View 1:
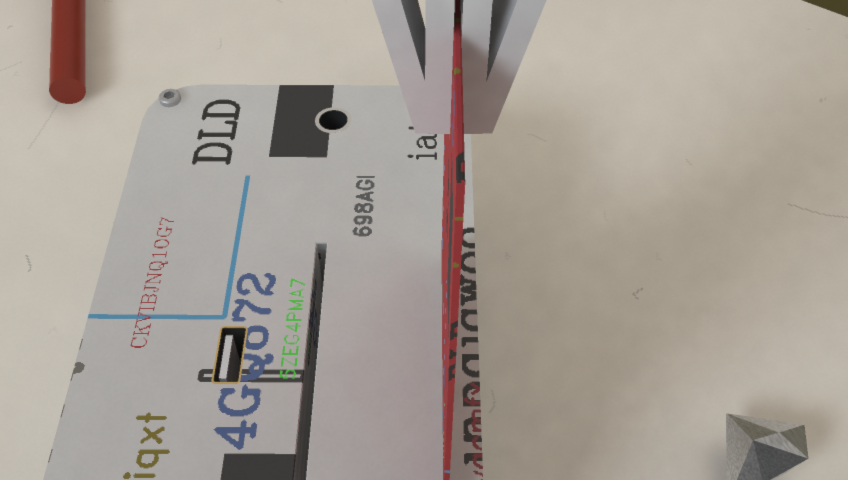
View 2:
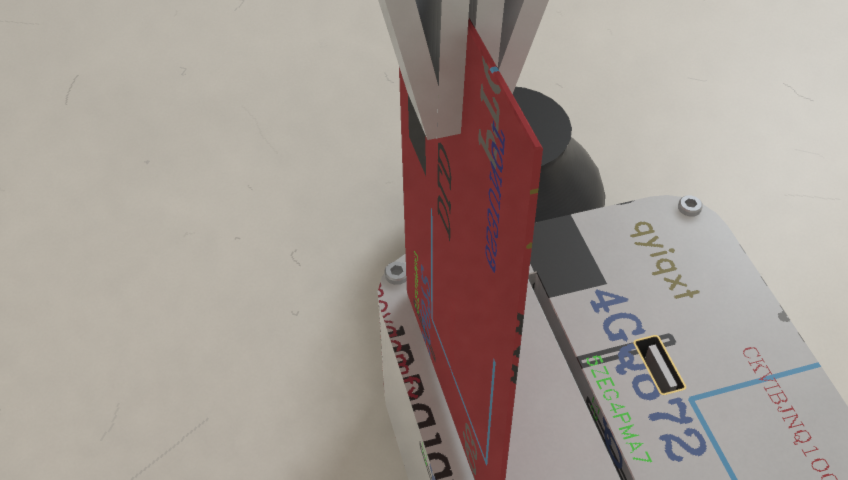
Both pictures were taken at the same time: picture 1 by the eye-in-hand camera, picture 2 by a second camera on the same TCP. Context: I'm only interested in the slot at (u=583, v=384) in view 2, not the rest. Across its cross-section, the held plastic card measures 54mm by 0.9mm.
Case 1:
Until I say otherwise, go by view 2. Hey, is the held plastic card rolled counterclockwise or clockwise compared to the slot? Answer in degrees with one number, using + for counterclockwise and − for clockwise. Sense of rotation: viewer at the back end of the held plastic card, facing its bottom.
0

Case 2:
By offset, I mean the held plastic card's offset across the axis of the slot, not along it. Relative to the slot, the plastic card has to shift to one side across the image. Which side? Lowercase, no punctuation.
right

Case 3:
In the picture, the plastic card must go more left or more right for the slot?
More right

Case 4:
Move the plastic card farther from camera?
Yes

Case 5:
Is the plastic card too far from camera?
No

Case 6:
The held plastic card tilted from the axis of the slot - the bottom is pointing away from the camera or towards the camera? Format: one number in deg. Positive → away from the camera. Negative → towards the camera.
-2

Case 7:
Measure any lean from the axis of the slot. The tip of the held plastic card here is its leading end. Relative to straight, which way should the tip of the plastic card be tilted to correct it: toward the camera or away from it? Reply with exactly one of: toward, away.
away

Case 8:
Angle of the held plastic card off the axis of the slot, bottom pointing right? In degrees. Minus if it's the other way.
1
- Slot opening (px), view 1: [311, 354]
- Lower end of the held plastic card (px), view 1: [444, 365]
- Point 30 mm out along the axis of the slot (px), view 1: [295, 260]
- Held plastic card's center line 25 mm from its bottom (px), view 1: [447, 293]
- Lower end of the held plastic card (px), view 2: [448, 401]
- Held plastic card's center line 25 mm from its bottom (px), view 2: [450, 318]
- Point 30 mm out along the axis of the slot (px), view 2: [606, 287]
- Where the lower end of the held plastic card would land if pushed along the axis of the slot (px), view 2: [448, 404]
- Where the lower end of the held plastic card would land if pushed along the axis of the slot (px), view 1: [444, 368]

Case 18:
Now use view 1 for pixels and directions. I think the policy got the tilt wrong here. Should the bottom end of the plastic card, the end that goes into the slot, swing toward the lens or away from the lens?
toward
